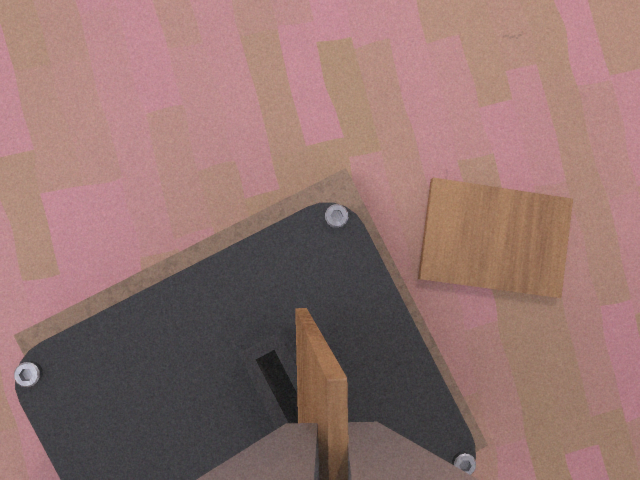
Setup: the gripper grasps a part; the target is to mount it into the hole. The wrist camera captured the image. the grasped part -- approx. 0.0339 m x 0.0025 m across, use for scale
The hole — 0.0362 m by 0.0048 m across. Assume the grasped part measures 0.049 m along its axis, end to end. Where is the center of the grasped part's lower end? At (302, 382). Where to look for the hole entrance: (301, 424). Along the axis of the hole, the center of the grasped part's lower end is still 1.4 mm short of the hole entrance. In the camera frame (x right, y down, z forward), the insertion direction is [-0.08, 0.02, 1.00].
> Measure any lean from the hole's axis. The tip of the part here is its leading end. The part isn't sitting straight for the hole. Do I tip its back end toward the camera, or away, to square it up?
Toward

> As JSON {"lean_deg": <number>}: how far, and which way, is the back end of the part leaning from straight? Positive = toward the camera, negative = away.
{"lean_deg": -4.1}

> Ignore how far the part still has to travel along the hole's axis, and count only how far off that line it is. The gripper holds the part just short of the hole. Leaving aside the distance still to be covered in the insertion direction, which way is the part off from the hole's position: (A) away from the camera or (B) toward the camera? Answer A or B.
B

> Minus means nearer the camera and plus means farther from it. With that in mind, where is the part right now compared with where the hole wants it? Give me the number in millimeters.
-9.9 mm

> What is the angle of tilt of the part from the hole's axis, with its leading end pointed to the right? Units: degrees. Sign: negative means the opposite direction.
-3.4

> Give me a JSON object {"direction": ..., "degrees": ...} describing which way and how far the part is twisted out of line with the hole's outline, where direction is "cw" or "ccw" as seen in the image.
{"direction": "cw", "degrees": 25.7}

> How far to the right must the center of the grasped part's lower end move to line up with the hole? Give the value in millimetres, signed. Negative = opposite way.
-1.1

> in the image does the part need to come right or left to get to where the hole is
left
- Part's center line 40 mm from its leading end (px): (329, 475)
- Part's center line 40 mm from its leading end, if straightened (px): (310, 457)
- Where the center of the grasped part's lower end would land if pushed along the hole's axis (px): (302, 380)
